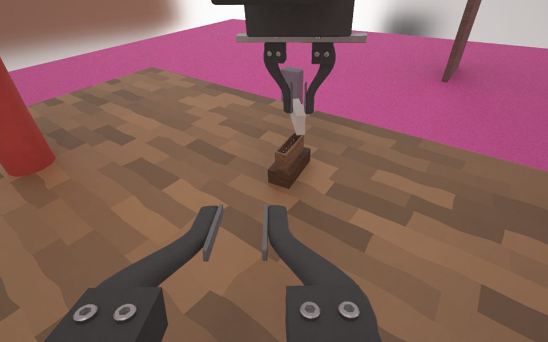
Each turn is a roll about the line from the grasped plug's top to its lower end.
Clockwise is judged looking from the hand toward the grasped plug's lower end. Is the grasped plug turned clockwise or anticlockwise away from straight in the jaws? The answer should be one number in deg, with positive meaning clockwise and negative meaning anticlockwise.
-19.1
